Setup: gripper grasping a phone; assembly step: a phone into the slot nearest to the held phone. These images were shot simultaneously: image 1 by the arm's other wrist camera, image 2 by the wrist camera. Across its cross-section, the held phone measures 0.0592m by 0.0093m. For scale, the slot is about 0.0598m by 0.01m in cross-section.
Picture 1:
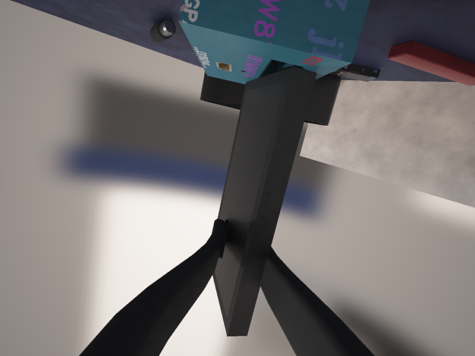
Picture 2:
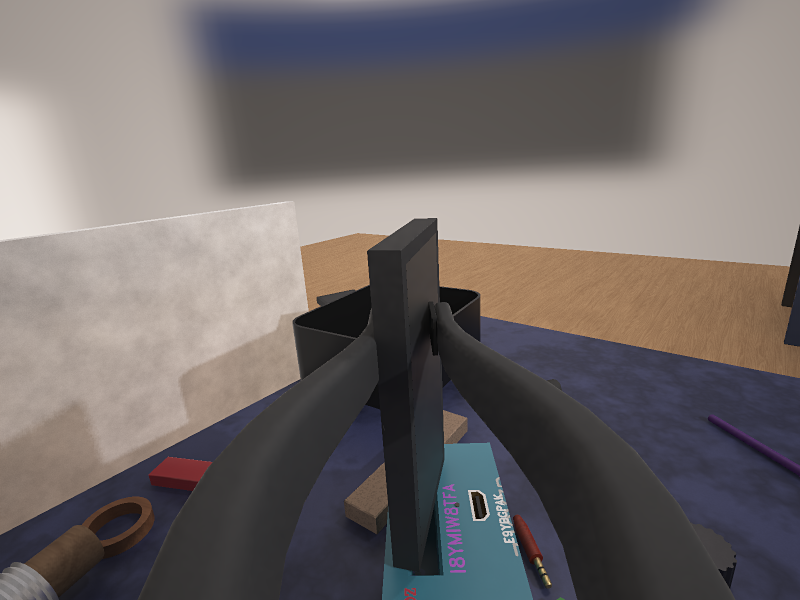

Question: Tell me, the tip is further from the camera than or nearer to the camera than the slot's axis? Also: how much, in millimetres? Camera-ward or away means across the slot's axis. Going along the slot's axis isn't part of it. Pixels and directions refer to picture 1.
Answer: 0.0 mm

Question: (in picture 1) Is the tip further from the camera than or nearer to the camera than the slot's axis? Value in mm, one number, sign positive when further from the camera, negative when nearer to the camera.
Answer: 0.0

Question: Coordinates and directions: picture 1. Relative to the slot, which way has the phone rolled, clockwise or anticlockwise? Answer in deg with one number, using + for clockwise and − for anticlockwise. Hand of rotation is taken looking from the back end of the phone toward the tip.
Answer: 13

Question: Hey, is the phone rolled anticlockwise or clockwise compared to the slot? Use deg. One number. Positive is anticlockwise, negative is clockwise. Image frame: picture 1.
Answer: -13

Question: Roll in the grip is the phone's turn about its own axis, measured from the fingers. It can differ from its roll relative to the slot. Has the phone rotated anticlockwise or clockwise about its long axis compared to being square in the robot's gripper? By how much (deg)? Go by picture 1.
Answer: clockwise, 14°

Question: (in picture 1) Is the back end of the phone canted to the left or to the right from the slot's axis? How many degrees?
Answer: 0°
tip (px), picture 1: (273, 78)
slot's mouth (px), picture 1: (273, 77)
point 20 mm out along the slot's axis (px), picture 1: (262, 121)
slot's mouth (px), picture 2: (423, 506)
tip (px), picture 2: (422, 505)
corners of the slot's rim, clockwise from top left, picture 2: (411, 458), (432, 457), (440, 572), (411, 573)
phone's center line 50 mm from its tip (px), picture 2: (417, 399)
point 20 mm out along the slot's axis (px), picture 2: (421, 465)
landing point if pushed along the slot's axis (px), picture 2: (422, 506)
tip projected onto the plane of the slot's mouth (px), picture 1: (273, 78)
